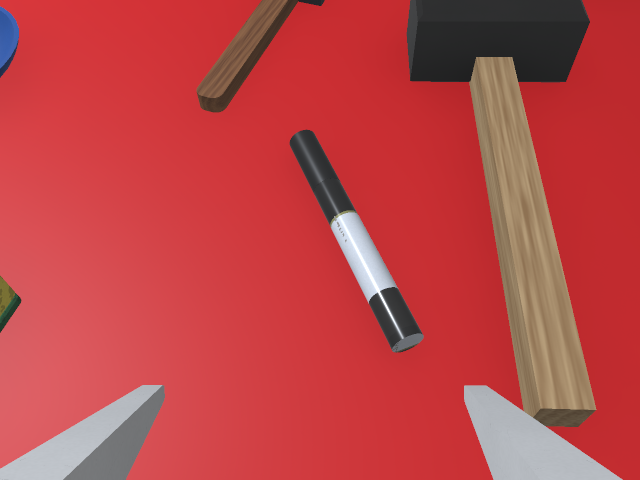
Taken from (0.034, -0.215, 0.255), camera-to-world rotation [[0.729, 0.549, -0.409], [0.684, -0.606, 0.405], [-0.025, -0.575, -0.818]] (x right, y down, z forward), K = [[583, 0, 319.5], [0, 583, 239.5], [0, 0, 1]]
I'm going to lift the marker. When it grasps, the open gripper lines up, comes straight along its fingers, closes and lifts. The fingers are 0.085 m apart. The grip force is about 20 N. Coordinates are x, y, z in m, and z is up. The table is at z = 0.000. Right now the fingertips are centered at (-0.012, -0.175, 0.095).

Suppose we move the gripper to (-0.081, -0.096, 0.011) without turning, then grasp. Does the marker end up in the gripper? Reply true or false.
true

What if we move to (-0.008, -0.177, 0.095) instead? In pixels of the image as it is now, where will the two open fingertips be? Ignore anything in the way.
(167, 404) and (470, 404)
